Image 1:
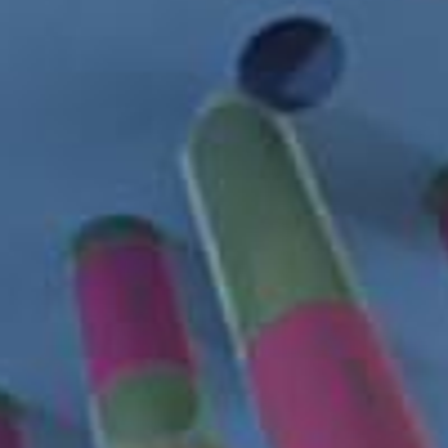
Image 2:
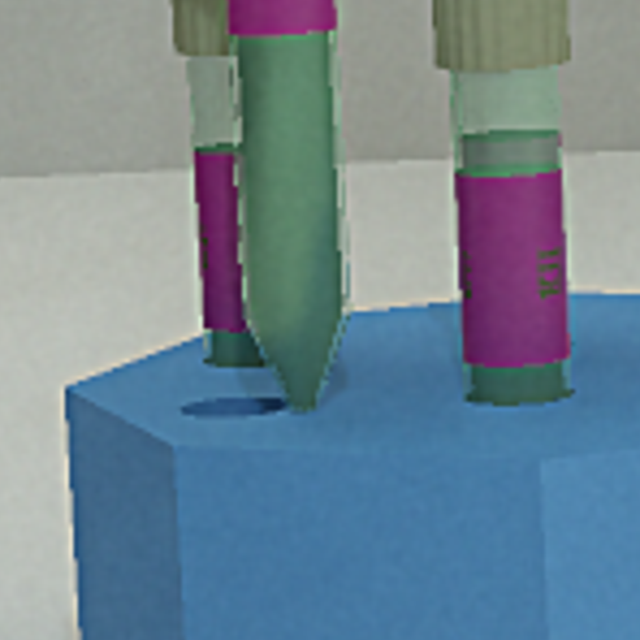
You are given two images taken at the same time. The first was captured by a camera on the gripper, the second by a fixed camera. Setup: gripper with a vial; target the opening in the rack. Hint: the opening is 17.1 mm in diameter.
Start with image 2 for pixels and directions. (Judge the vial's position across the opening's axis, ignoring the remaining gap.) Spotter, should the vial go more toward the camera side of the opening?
No
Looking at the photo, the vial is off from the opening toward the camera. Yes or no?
Yes
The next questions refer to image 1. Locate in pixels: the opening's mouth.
(291, 65)
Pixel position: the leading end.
(218, 97)
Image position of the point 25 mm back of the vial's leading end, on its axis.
(251, 190)
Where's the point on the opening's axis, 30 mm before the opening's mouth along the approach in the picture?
(343, 176)
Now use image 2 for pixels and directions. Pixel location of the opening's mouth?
(235, 407)
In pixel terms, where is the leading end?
(303, 410)
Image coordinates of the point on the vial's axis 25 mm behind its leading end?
(294, 246)
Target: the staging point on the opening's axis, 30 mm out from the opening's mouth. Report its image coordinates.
(224, 213)
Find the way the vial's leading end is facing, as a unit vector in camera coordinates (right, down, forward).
[0.05, 0.99, 0.14]
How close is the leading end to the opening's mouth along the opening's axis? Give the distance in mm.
0 mm
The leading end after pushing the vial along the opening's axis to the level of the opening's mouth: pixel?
(303, 411)
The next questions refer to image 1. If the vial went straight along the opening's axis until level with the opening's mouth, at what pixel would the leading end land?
(218, 96)
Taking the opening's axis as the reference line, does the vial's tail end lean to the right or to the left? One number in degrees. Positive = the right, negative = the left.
0
